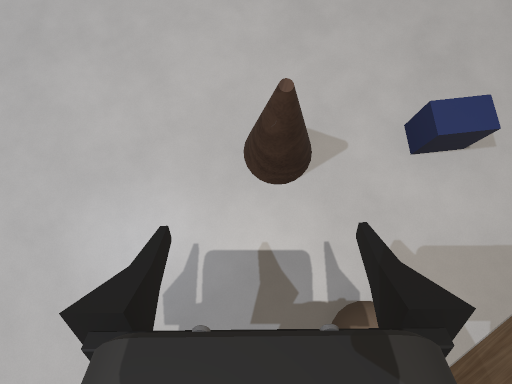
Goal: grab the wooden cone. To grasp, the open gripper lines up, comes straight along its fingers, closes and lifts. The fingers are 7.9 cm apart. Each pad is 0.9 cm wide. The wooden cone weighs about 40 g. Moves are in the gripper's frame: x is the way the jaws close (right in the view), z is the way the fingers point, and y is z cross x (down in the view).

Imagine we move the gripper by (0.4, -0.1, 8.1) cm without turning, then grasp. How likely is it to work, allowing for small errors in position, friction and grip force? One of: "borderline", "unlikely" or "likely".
likely

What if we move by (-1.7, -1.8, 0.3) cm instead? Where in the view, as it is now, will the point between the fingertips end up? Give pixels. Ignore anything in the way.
(220, 194)

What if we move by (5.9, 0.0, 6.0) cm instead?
(364, 154)
